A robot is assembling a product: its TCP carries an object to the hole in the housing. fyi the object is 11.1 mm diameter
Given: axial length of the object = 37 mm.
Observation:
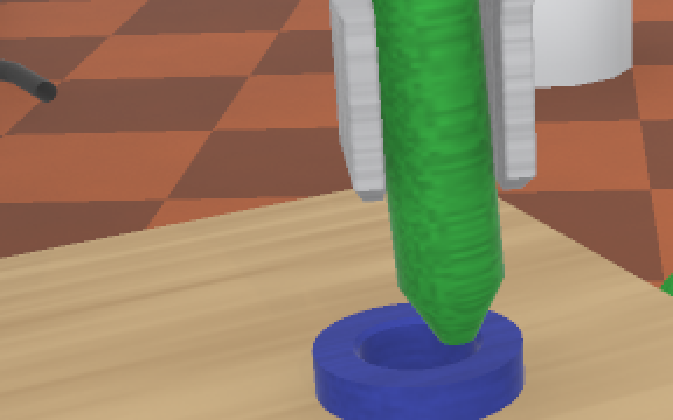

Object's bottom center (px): (457, 337)
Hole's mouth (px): (417, 342)
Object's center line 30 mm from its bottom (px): (427, 55)
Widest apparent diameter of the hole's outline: 119 px
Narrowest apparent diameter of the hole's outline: 48 px
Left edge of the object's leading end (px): (439, 339)
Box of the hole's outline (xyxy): [358, 318, 477, 367]
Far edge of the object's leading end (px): (457, 330)
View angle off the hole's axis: 66°
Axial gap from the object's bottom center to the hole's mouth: 2 mm
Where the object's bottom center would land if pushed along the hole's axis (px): (458, 351)
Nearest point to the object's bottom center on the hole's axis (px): (417, 328)
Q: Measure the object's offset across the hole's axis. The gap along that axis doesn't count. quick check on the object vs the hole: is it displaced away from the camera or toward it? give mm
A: toward the camera, 3 mm
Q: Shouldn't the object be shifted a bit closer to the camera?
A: No
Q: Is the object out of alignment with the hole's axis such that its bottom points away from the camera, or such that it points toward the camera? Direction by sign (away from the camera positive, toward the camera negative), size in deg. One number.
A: 0
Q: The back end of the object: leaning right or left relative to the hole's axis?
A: Left
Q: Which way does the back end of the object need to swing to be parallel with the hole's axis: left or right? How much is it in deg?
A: Right, 3°
